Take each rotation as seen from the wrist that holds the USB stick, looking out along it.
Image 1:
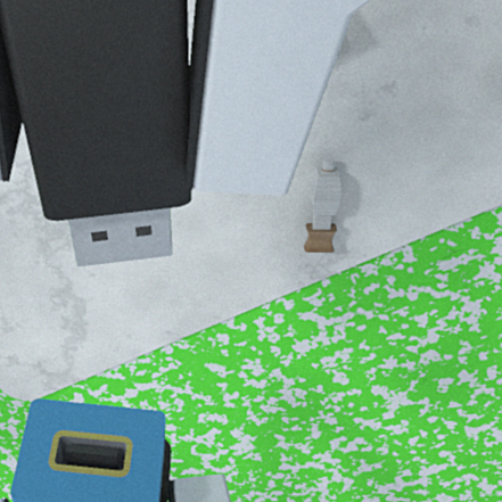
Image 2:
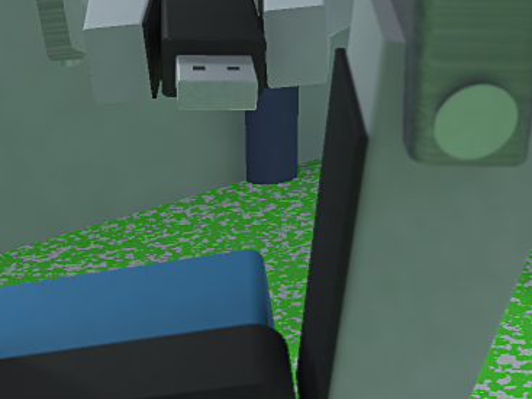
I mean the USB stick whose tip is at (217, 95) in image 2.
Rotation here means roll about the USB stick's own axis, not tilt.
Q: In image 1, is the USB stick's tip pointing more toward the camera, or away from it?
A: Away

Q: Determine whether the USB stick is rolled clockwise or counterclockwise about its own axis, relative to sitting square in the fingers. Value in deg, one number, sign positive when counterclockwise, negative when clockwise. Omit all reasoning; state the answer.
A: +8

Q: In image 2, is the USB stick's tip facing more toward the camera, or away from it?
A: Toward
